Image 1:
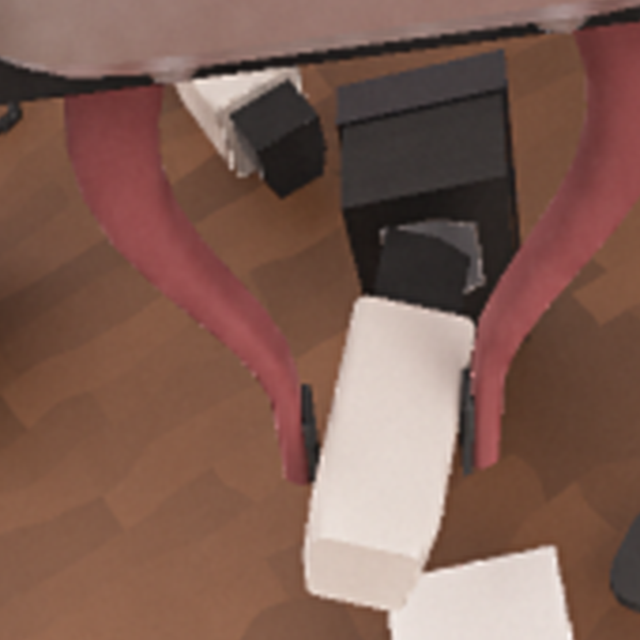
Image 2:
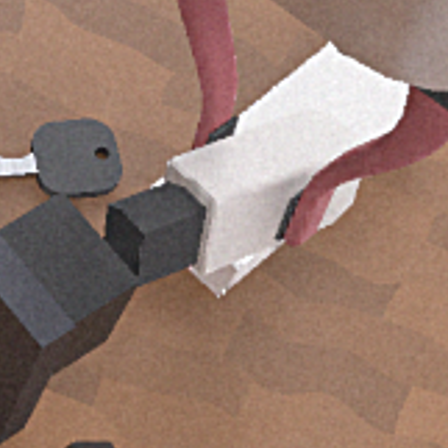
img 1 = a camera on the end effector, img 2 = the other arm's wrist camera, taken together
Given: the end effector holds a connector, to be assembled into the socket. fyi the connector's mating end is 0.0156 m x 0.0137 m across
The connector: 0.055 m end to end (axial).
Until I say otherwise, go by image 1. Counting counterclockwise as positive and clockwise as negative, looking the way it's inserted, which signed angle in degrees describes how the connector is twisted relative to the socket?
-19°

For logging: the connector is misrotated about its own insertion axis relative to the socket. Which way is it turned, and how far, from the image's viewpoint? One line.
clockwise 19 degrees

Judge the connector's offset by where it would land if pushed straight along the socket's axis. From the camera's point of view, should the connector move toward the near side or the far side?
Toward the far side.

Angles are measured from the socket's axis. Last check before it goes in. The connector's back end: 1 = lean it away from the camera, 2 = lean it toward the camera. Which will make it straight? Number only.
2

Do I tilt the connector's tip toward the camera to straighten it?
No.

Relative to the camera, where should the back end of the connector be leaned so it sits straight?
Toward the camera

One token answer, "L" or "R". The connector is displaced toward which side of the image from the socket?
L

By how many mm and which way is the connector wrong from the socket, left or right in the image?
1.9 mm left

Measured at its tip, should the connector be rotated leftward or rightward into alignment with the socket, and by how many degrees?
Leftward, 10°
